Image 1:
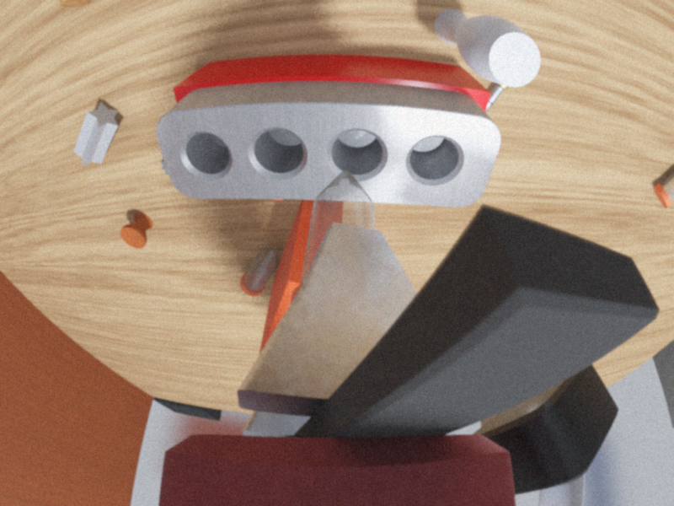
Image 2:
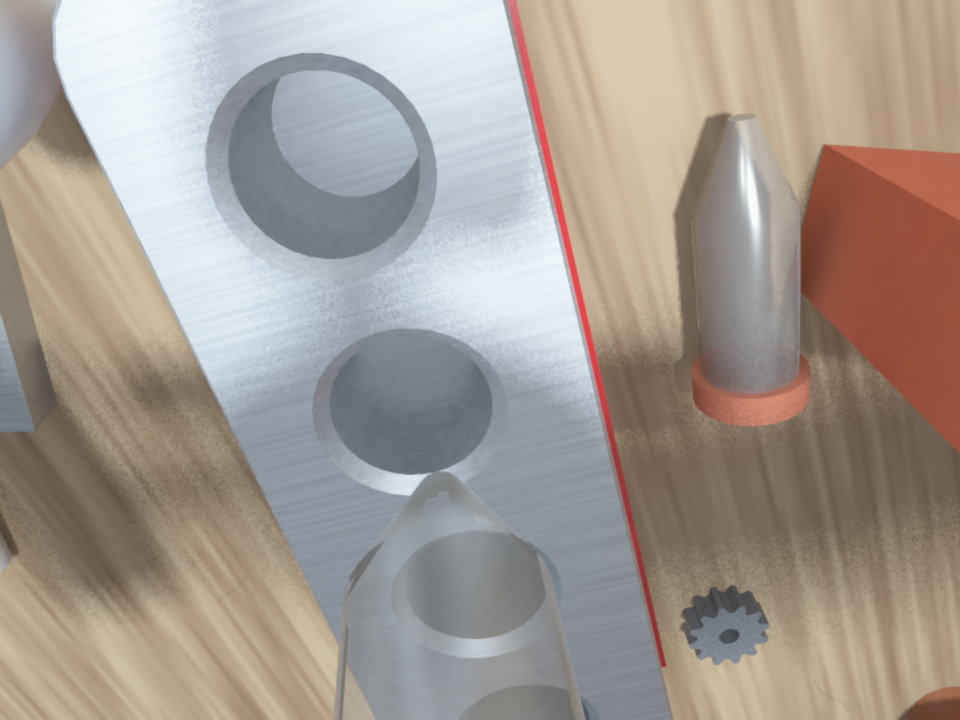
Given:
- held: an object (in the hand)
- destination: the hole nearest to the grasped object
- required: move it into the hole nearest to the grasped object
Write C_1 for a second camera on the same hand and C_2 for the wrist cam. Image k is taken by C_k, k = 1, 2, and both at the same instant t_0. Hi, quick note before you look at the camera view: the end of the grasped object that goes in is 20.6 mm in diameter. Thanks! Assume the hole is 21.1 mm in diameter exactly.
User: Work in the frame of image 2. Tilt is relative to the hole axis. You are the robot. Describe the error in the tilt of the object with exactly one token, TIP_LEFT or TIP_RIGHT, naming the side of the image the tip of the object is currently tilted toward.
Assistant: TIP_LEFT
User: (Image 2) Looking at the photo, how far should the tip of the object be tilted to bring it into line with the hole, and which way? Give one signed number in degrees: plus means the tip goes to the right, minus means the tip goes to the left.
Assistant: 3°
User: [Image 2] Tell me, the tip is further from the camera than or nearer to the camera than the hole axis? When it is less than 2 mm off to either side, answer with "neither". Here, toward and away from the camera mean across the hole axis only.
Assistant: further
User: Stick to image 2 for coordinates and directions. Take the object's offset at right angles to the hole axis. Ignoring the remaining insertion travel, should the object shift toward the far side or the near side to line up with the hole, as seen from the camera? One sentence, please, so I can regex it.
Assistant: It should shift toward the near side.
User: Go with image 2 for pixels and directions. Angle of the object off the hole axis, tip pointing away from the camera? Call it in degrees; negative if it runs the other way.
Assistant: 0
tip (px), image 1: (345, 176)
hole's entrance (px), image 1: (357, 156)
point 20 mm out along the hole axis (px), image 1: (357, 184)
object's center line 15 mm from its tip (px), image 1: (344, 202)
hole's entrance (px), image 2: (411, 416)
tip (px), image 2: (440, 489)
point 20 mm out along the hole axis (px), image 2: (403, 516)
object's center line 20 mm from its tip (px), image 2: (450, 615)
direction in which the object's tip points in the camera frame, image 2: [-0.09, -0.46, 0.88]
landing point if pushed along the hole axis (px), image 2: (441, 437)
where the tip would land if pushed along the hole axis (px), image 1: (346, 161)
